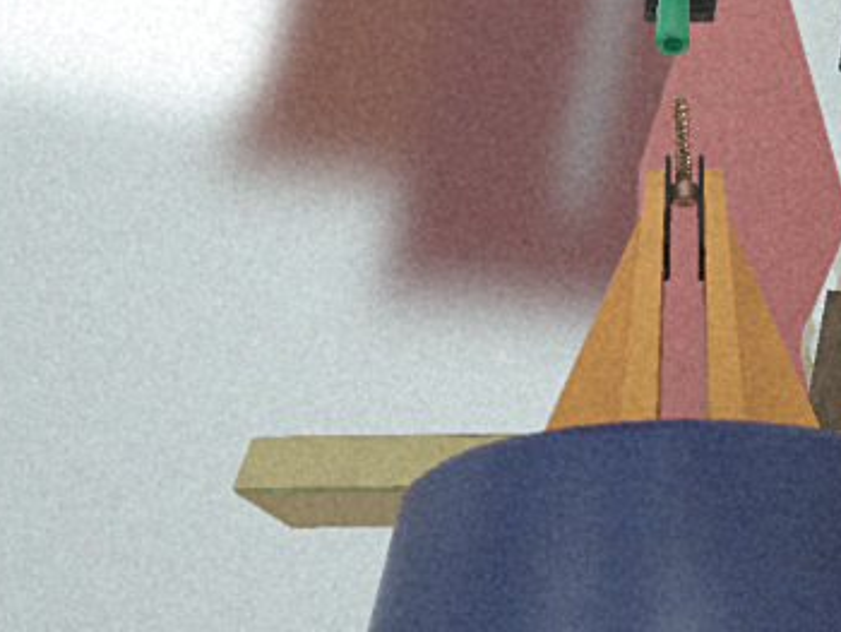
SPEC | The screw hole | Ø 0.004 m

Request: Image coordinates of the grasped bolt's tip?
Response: (679, 99)

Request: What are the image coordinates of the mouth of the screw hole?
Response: (672, 44)

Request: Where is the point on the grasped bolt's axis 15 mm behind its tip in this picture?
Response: (683, 175)

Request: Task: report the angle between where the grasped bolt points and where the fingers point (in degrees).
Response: 10

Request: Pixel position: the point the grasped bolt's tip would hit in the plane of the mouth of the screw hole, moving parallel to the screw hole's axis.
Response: (680, 50)

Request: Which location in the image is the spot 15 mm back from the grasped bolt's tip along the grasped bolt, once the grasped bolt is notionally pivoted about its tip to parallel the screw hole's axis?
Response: (678, 164)

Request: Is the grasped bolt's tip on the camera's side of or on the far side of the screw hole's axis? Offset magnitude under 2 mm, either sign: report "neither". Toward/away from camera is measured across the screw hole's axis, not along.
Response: neither

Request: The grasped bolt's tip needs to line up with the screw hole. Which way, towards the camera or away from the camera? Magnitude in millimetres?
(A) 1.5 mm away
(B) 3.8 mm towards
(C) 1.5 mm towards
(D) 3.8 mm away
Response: C

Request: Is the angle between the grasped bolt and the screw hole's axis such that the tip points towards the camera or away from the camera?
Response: Towards

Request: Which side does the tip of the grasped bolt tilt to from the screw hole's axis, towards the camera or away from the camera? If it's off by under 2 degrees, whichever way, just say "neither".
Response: Towards

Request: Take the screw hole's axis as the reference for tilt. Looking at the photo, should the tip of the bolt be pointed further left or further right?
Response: It should be pointed further right.

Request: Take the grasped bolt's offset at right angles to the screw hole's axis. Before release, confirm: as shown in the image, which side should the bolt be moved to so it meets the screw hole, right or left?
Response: Left

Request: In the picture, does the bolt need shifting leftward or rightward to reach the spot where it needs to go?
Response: It needs shifting leftward.
